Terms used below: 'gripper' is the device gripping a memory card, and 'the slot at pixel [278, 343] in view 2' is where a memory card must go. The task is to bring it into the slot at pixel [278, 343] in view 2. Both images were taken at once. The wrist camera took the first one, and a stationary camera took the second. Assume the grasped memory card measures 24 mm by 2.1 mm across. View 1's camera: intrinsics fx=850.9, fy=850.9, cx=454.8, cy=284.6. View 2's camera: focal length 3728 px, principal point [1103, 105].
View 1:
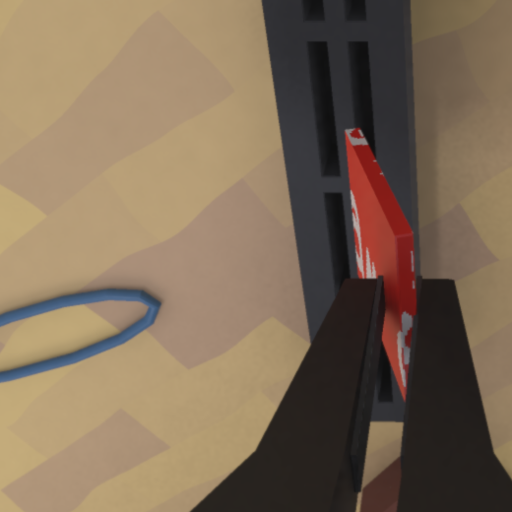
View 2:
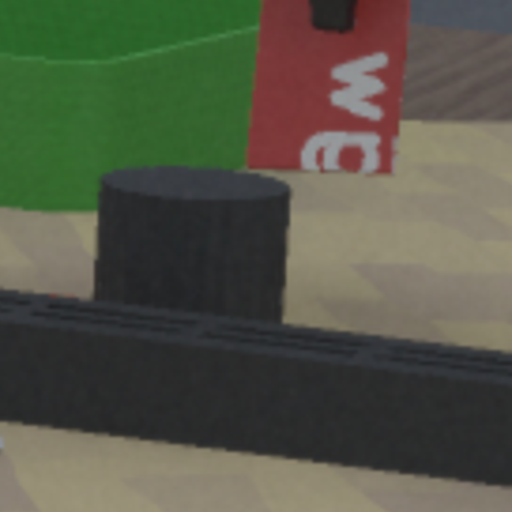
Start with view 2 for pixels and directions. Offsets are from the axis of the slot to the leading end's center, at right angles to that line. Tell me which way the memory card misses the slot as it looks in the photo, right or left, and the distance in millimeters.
Right, 4.8 millimeters
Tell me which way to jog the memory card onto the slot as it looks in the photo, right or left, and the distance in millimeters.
Left, 4.8 millimeters
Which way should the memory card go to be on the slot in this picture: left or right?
left
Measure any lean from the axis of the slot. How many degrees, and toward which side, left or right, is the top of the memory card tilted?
2 degrees, right
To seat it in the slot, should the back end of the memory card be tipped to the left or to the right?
left
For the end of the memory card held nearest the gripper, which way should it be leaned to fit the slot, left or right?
left
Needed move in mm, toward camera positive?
7.5 mm
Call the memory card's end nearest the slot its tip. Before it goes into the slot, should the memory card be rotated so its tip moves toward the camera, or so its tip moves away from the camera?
It should be rotated so its tip moves away from the camera.
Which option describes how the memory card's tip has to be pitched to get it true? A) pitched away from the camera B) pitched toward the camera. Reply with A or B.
A
